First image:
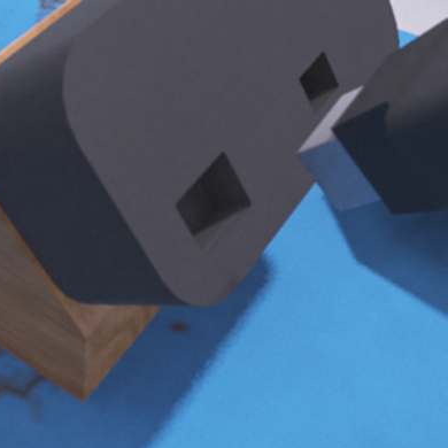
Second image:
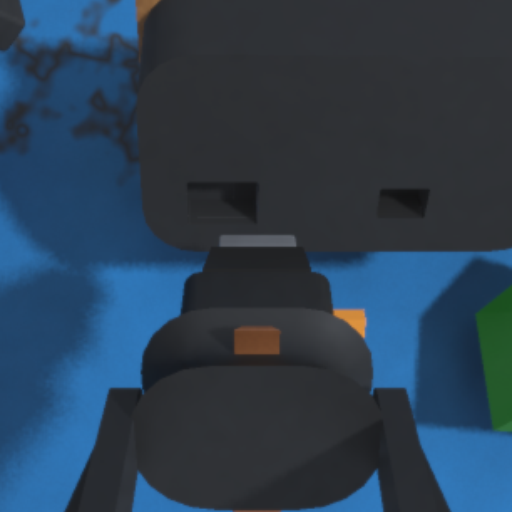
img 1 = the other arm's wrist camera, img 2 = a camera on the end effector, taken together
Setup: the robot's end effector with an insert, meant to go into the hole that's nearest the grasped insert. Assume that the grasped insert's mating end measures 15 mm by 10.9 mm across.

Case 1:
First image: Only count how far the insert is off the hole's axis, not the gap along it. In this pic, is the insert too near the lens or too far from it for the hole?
Too far
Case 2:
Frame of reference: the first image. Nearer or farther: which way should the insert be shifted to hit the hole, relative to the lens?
Nearer
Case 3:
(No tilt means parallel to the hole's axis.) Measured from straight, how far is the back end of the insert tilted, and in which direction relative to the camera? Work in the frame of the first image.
8°, toward the camera
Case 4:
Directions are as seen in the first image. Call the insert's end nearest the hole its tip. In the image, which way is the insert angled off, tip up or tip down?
Tip down
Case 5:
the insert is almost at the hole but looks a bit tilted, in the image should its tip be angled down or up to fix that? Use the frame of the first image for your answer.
its tip should be angled up.
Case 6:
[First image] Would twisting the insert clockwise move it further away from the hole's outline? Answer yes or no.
No
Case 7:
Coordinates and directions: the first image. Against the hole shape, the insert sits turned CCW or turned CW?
CCW
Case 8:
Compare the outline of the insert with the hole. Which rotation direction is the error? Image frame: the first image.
Counterclockwise
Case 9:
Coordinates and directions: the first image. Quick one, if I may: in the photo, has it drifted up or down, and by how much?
Up, 5 mm
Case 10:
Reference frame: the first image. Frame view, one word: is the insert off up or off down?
up
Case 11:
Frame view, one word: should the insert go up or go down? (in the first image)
down
